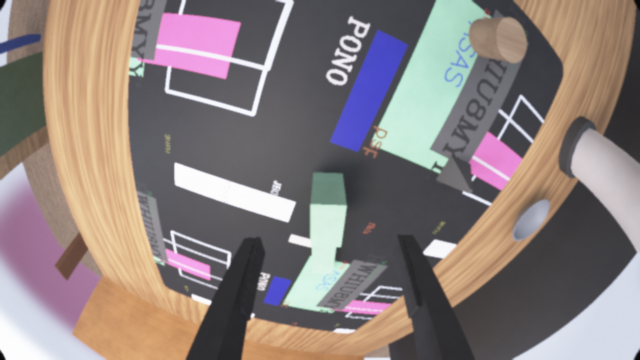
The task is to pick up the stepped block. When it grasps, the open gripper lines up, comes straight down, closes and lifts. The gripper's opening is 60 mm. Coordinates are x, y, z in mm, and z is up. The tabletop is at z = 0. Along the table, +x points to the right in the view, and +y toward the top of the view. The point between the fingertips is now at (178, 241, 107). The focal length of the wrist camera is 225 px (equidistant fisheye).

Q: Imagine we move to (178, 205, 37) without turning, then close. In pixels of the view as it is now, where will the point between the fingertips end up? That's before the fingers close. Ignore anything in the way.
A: (326, 206)

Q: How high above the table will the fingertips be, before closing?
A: 37 mm

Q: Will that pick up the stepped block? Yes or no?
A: Yes

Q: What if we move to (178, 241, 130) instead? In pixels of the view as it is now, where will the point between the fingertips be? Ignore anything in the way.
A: (329, 290)

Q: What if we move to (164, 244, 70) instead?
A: (303, 191)
